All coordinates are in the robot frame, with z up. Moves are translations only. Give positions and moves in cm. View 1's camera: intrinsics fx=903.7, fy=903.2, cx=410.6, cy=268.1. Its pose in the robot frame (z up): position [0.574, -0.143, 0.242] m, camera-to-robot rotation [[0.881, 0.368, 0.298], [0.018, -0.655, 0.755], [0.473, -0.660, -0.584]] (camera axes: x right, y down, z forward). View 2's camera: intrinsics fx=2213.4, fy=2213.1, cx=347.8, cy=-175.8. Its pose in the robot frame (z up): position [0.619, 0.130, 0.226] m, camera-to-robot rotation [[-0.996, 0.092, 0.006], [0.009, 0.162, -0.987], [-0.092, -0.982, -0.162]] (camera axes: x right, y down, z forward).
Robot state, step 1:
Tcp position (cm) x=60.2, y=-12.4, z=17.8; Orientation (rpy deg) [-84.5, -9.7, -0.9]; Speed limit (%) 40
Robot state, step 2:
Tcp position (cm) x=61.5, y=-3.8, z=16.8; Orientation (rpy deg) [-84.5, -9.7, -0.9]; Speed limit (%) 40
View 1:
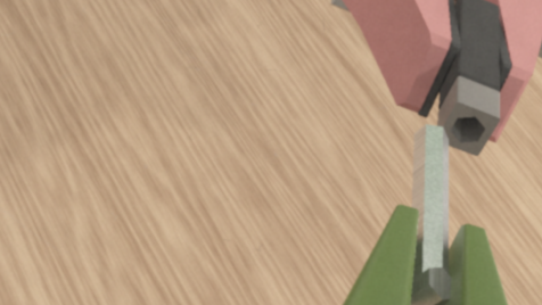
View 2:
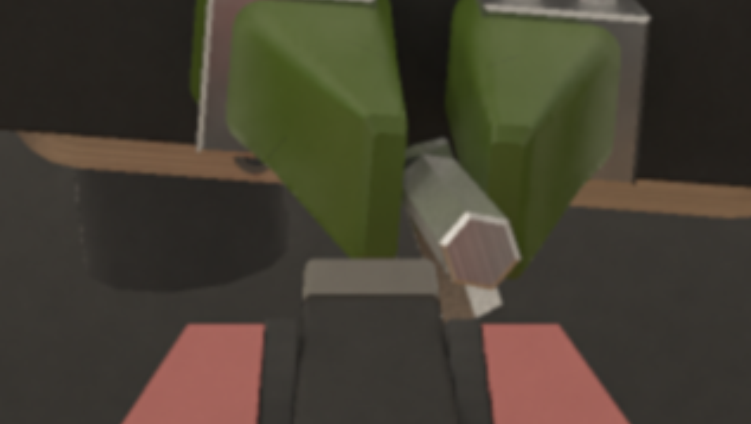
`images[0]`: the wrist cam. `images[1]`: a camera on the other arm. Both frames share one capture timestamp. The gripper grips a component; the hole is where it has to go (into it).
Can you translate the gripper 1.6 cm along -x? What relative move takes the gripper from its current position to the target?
x=-1.6, y=0.0, z=0.0

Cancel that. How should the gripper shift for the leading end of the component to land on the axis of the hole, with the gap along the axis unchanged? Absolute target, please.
x=62.3, y=-3.8, z=16.6
